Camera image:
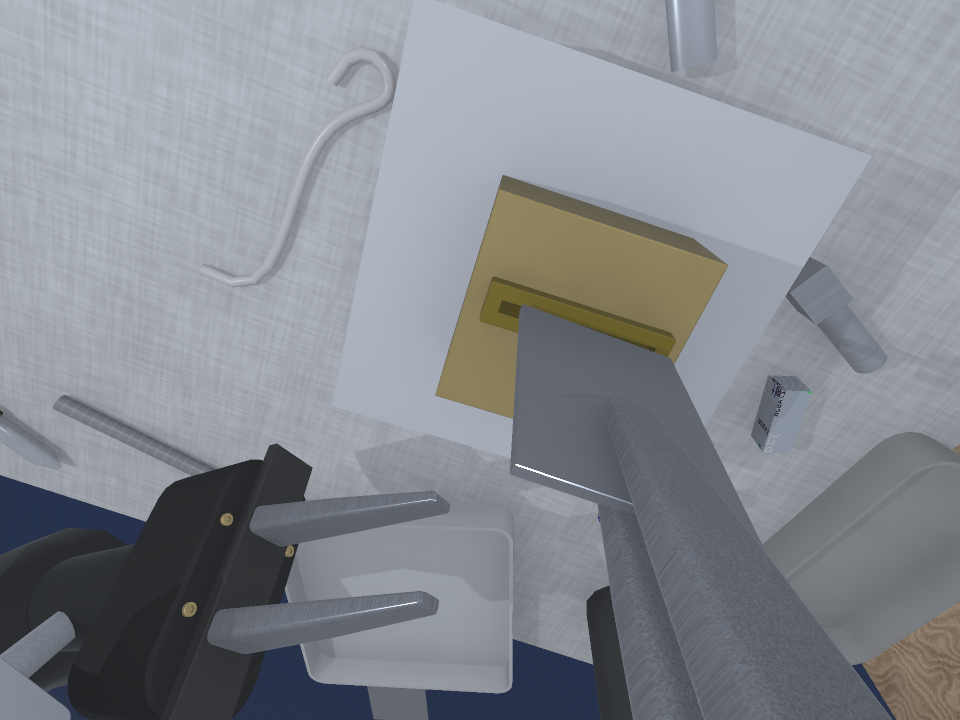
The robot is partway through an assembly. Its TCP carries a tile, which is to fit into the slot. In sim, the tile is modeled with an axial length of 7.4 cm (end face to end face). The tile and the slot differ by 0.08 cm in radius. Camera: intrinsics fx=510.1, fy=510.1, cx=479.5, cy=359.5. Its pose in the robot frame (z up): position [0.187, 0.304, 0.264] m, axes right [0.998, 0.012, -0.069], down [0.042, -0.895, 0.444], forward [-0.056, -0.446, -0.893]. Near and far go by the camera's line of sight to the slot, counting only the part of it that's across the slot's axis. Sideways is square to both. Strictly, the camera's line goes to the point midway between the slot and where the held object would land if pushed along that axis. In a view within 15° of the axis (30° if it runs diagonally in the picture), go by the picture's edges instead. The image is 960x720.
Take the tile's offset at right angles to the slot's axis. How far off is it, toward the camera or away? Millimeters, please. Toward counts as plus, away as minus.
-2.2 mm
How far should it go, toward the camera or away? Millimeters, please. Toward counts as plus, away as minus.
+2.2 mm
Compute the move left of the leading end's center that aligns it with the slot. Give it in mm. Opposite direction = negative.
5.0
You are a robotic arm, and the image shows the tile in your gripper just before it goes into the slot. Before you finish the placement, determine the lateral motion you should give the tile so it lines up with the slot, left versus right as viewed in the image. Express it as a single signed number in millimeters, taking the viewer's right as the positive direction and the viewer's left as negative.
-5.0 mm
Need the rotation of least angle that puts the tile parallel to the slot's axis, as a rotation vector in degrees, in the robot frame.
[-3, 1, 0]
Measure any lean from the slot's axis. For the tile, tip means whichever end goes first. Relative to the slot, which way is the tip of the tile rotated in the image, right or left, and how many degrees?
Right, 2 degrees
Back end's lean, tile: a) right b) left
b
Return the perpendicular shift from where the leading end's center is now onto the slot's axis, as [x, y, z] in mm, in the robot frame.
[-5.4, 0.3, 0.0]
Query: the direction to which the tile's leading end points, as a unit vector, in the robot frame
[0.02, 0.04, -1.00]
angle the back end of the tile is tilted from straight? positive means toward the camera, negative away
-2°
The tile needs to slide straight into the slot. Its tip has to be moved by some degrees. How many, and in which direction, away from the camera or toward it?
2 degrees, away from the camera.
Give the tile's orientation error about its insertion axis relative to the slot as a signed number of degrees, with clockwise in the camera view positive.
3°
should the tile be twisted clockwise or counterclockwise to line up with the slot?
counterclockwise
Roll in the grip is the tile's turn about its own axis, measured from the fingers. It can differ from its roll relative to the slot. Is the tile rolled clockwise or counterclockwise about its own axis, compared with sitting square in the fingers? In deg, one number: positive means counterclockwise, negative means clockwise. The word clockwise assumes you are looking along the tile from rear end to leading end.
0
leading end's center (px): (595, 334)
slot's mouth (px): (577, 330)
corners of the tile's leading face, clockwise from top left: (522, 303), (670, 358), (666, 365), (519, 311)
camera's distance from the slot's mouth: 16.4 cm
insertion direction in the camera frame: [0.07, -0.44, 0.89]
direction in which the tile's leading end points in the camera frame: [0.09, -0.48, 0.87]
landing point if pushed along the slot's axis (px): (594, 331)
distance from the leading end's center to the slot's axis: 5.4 mm
